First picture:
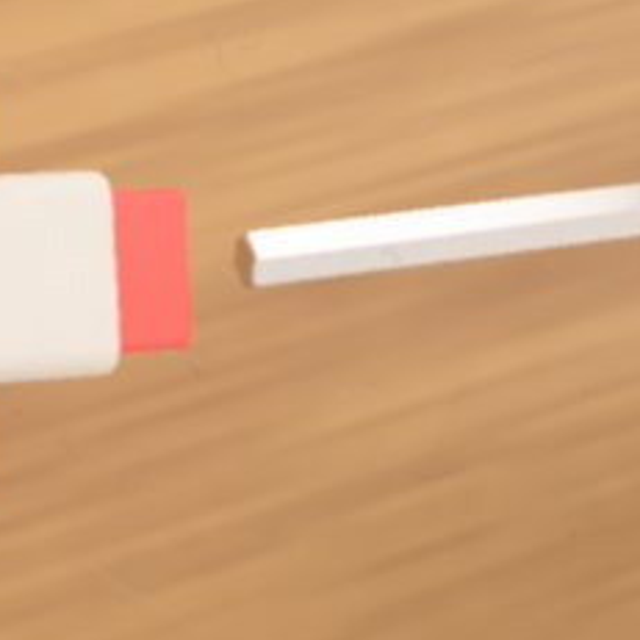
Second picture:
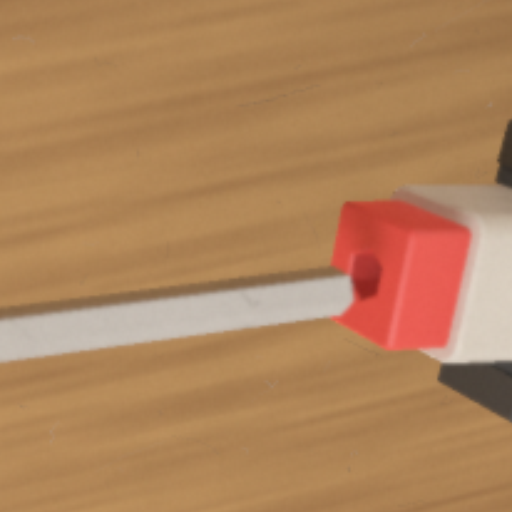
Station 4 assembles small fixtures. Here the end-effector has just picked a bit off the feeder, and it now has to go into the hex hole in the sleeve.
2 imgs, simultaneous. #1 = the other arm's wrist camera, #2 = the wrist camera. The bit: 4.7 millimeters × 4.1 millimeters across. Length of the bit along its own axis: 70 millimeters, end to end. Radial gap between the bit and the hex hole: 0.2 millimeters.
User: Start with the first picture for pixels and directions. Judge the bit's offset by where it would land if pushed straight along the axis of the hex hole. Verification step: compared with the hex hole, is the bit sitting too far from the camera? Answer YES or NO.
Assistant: NO
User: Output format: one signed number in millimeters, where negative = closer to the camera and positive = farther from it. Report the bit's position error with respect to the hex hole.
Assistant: -4
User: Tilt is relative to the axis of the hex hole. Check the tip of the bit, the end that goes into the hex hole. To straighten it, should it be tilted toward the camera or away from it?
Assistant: Toward the camera
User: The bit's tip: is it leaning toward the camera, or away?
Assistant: away
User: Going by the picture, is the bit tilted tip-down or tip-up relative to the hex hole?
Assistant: tip-down
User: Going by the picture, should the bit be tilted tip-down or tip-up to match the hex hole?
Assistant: tip-up
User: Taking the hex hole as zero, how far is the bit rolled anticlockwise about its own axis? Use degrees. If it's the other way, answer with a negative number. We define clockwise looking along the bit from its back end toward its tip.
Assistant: 24
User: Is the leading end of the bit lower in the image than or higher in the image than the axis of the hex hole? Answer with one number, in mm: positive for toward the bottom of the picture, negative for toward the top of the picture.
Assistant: 0
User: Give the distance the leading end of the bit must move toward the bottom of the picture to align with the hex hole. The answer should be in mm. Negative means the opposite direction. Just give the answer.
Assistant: 0
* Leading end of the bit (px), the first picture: (244, 261)
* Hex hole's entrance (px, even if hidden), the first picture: (159, 268)
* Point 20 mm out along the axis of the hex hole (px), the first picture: (382, 255)
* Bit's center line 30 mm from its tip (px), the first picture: (587, 217)
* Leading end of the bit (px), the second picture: (340, 290)
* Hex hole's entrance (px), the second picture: (363, 274)
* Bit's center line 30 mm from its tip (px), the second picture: (60, 326)
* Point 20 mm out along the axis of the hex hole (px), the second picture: (183, 278)
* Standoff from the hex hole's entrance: 5 mm
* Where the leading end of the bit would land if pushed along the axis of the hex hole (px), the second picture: (388, 288)
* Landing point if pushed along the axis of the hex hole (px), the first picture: (180, 265)
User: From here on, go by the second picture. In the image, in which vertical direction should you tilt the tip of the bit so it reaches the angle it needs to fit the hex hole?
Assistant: Down
